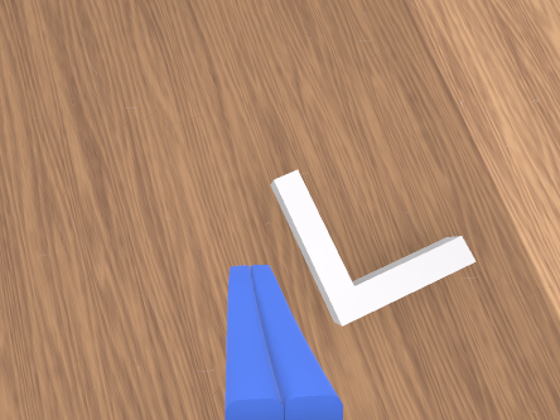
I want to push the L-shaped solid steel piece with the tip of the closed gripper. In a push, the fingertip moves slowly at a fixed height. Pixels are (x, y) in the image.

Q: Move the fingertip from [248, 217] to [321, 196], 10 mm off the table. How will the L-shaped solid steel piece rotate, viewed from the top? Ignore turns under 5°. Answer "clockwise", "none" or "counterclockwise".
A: clockwise
